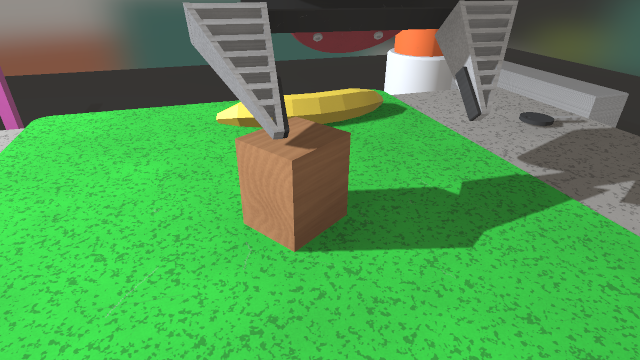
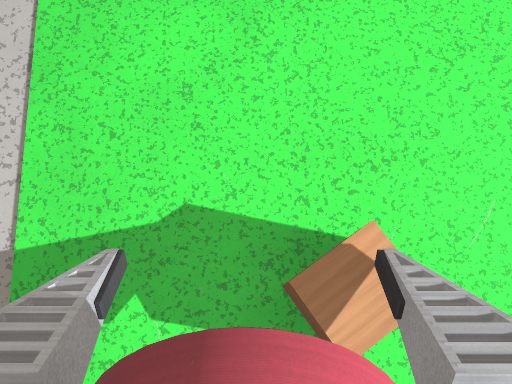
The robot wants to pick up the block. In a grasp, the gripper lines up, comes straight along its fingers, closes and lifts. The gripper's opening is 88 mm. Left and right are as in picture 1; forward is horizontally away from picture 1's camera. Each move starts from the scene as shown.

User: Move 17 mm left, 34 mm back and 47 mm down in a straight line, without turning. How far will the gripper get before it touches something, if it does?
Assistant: About 4 mm

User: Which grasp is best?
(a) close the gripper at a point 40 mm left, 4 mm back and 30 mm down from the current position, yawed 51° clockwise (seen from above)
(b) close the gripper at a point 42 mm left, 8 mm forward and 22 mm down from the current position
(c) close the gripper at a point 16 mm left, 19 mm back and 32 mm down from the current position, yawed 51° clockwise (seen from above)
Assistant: (a)

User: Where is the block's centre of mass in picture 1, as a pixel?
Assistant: (295, 179)

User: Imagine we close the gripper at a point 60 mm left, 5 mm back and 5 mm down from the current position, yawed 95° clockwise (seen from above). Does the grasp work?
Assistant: No.

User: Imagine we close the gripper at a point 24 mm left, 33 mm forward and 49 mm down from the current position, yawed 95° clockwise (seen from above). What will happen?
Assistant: A finger hits the table on the way in.

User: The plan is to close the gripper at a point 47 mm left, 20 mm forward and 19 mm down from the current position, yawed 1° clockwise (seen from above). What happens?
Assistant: It slips out as the fingers close.

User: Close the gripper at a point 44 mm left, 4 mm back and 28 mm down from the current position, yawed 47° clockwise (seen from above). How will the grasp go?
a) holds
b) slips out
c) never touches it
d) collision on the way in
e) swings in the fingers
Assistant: a

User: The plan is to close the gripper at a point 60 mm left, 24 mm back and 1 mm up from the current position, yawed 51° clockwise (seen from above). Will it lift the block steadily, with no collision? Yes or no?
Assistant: No

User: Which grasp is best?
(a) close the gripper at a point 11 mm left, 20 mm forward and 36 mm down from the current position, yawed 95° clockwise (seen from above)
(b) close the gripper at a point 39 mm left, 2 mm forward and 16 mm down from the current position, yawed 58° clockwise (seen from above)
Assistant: (b)

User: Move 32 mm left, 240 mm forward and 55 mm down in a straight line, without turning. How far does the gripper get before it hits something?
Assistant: About 12 mm
